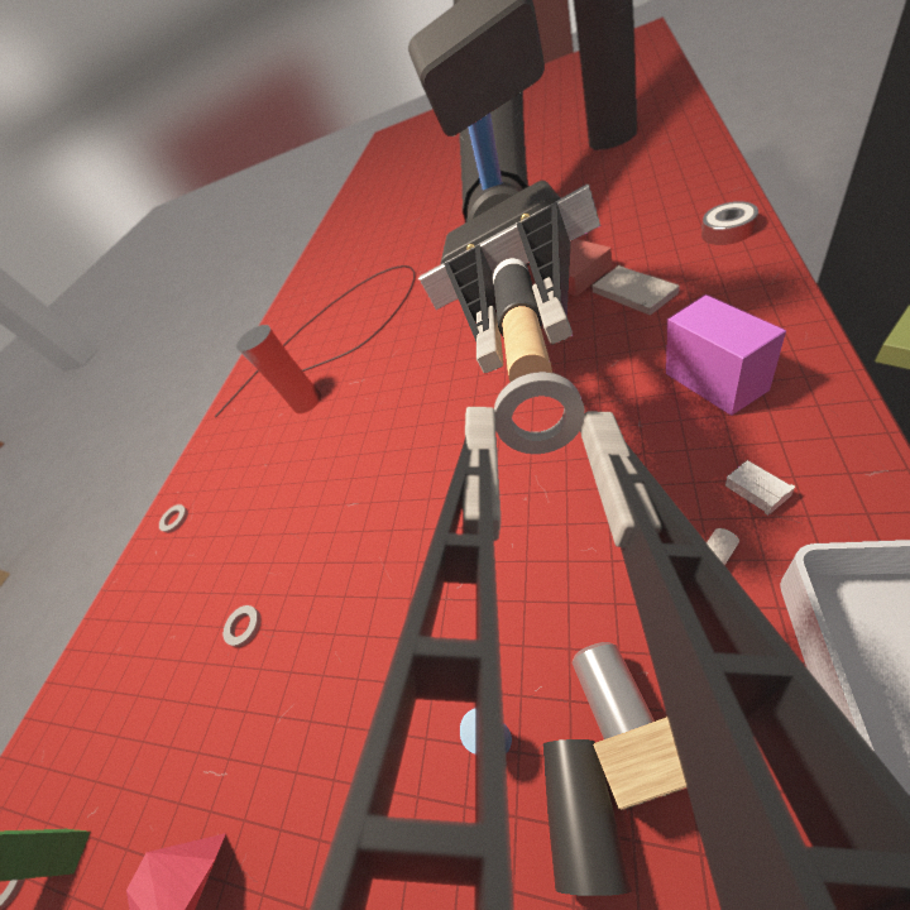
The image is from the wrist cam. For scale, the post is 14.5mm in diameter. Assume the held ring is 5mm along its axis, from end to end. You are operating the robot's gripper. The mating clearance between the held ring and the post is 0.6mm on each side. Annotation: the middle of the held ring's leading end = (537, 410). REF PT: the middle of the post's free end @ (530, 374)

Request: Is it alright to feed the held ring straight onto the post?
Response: Yes. It's lined up and straight, so push it straight on.
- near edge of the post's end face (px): (526, 355)
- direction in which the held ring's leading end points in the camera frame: [0.05, -0.63, 0.78]
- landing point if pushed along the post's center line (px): (530, 374)
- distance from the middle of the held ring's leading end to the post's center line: 0 mm
